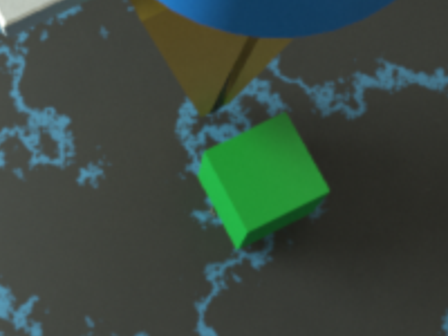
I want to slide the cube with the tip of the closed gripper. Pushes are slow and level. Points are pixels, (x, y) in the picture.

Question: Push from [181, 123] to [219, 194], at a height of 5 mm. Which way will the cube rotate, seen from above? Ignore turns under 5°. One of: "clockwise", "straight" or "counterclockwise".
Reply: counterclockwise
